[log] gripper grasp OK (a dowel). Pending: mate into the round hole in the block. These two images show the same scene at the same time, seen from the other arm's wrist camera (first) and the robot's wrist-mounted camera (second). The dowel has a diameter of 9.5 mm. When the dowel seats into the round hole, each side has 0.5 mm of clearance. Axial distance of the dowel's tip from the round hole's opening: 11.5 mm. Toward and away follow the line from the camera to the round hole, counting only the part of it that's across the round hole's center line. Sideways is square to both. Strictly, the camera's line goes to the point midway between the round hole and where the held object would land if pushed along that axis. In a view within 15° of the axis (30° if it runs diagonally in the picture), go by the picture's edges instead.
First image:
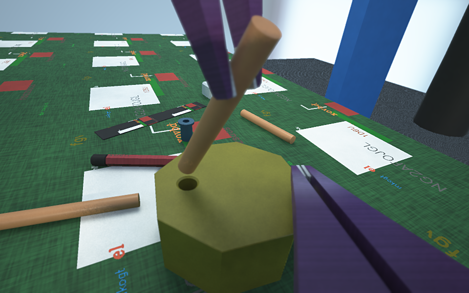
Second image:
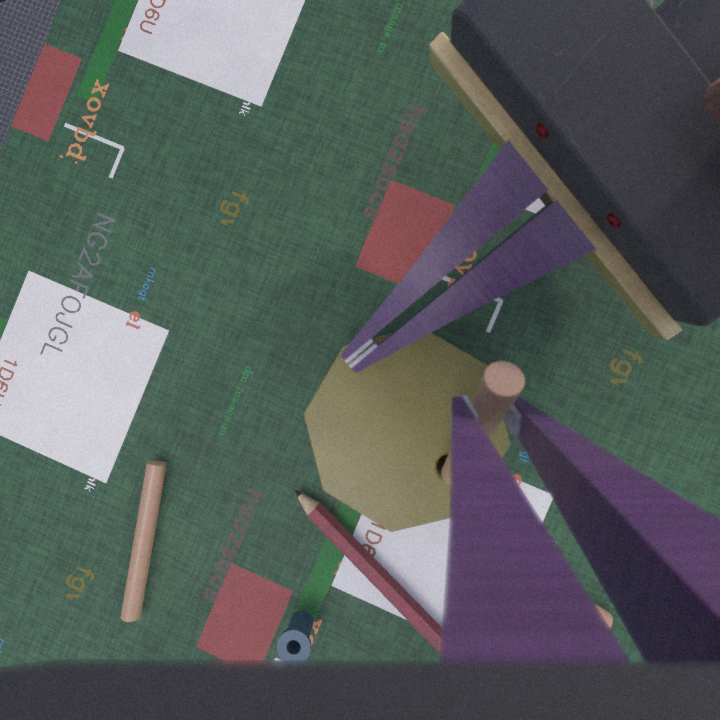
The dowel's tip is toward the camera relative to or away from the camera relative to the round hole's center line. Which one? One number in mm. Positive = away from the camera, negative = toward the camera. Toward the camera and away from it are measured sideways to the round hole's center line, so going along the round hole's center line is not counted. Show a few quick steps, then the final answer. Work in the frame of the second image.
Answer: The second image: tip at [453, 473], round hole at [449, 466]
The first image: tip at [186, 166], round hole at [187, 182]
Let g be the gap along the axis, d the offset away from the second image's camera, and s the offset to the right in the second image
s ≈ -0.1 mm
In the second image it looks 3.1 mm out along the axis: 0.26 g + 0.97 d = 3.1
In the first image it looks 8.7 mm out along the axis: 0.76 g + 0.24 d - 0.61 s = 8.7
Solving: g = 11.3 mm, d = 0.2 mm
=> 0.2
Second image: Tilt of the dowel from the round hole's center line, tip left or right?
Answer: left
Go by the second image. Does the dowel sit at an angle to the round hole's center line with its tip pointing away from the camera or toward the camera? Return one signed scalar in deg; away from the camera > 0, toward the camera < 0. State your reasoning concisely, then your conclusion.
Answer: Tip at [453, 473]
50 mm back along its center line: [478, 426]
If it were straight, that would be at [480, 517]
The difference has a component of 72.0 px toward the camera
At about 3.47 px/mm, that's 72.0 / 3.47 = 20.7 mm
Its rear end leans asin(20.7 / 50) = 24° that way, so its tip points away from the camera
=> 24
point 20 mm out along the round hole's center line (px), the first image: [186, 152]
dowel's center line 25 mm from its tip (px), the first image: [201, 140]
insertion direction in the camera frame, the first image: [-0.07, 0.85, 0.53]
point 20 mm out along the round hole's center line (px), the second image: [456, 479]
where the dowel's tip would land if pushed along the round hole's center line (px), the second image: [449, 467]
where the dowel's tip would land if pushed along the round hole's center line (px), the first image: [187, 182]
